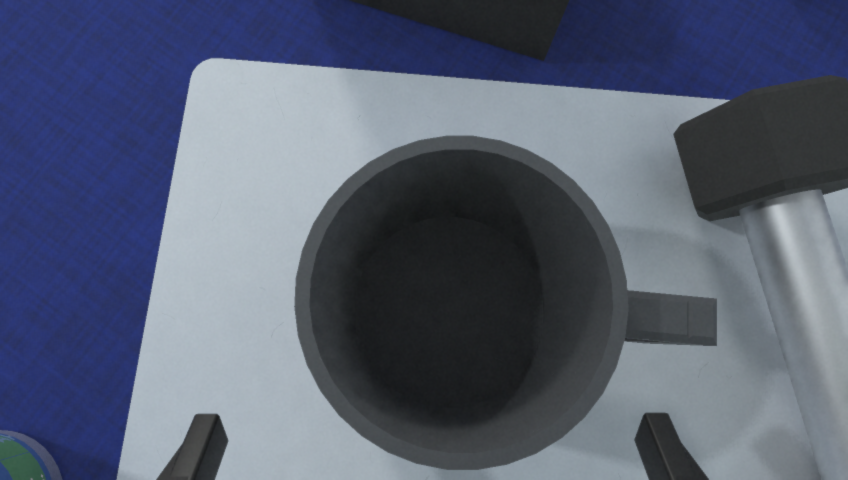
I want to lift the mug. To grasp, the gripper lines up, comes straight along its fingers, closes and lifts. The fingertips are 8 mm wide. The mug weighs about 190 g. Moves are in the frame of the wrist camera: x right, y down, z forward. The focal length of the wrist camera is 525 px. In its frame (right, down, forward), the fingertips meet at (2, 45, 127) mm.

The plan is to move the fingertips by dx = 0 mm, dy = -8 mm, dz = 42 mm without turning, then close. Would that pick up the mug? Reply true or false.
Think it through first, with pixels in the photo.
Open fingertips: (273, 354) and (584, 353)
Their height above the table: 26 mm
Way in: clear.
The fingers overlap it by 36 mm from their tips.
Width at the pads: 70 mm
Once gripped, the pads press on it about 20° from head-on.
Weight: about 190 g
Center of mass: (471, 306)
The pads can hold that.
Answer: true

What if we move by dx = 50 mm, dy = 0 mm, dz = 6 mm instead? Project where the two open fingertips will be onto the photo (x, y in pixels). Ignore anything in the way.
(432, 418) and (827, 417)
